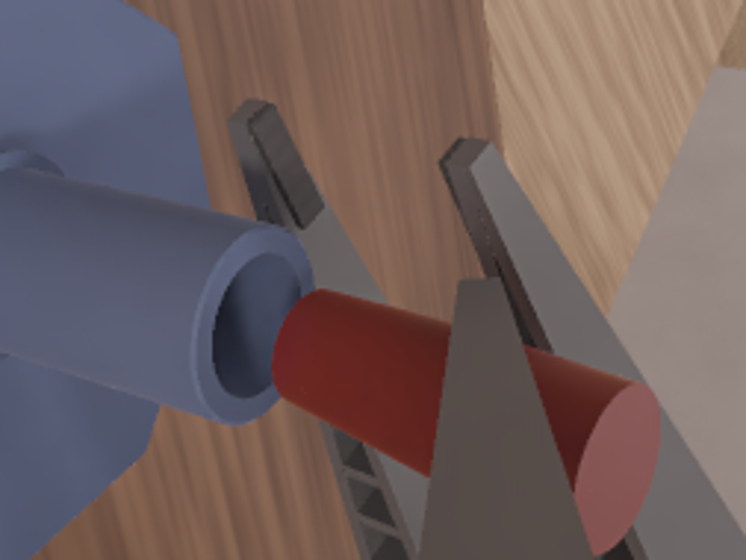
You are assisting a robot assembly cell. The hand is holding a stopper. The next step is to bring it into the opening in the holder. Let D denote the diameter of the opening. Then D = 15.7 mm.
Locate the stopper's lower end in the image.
(310, 345)

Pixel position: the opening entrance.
(258, 325)

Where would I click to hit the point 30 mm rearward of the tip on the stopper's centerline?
(548, 440)

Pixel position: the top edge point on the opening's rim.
(277, 254)

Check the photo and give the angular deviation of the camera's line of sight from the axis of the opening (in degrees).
55.0 degrees

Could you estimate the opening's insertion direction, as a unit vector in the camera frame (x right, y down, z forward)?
[-0.81, -0.08, 0.57]

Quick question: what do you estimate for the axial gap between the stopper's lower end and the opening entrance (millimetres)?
4 mm

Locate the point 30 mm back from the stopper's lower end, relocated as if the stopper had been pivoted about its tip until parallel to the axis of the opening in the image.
(560, 415)

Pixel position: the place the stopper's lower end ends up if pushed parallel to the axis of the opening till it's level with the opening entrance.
(277, 336)

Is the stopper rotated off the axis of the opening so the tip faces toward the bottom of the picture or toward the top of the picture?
Up

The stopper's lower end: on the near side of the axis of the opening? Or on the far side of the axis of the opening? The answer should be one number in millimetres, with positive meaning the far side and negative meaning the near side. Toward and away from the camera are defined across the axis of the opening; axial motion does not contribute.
4

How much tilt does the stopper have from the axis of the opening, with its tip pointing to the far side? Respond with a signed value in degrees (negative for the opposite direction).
2.2
